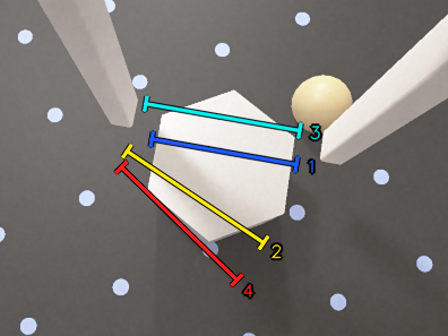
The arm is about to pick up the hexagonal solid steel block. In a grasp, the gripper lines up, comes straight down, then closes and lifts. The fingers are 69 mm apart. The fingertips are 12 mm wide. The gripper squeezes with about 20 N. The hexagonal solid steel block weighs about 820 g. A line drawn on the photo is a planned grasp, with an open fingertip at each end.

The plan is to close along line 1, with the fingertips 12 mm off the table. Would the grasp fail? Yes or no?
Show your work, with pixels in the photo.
Open fingertips: (151, 139) and (296, 164)
Way in: clear.
The fingers overlap it by 31 mm from their tips.
Width at the pads: 52 mm
Once gripped, the pads press on it head-on.
Weight: about 820 g
Center of mass: (218, 174), 14 mm horizontally from the middle of where it's gripped
The pads can hold that.
Answer: No
